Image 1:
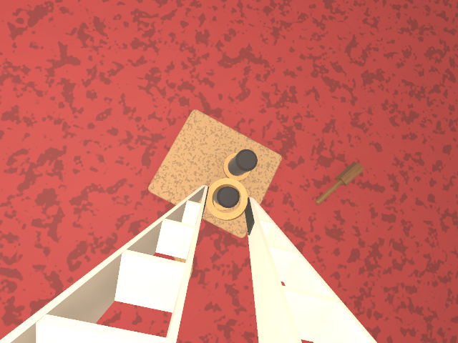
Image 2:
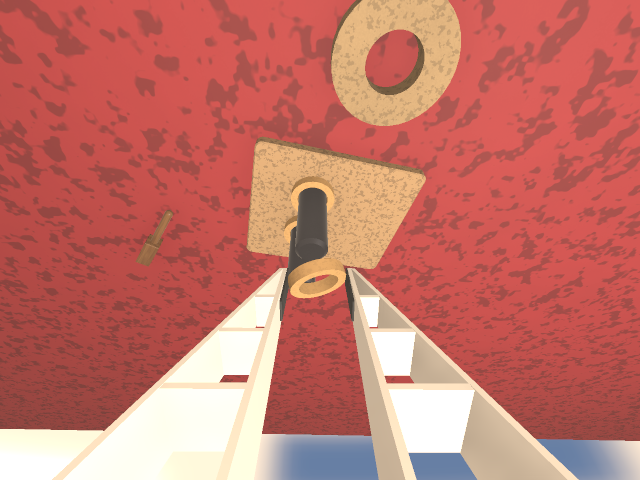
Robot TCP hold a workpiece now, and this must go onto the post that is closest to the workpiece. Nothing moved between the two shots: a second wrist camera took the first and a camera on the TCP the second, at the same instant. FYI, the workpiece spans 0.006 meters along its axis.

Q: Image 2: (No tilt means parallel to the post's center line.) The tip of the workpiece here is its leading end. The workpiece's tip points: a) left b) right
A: a

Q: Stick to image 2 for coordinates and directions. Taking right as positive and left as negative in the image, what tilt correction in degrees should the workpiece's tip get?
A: 15.7°

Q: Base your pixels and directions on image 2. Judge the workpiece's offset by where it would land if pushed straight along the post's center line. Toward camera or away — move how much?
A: 2.8 mm away from the camera.

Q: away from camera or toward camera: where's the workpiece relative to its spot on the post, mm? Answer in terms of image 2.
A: toward camera, 2.8 mm

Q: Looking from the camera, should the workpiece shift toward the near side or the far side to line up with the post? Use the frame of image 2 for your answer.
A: Far side

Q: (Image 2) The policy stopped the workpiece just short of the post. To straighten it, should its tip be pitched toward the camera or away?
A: Its tip should be pitched away from the camera.

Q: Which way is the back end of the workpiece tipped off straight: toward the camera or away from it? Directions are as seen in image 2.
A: The back end is tipped away from the camera.

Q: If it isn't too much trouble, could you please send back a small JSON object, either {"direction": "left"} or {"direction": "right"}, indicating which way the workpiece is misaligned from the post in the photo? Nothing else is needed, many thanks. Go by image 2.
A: {"direction": "right"}

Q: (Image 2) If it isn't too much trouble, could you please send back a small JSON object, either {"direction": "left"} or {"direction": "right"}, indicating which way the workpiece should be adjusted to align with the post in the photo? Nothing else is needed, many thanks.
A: {"direction": "left"}
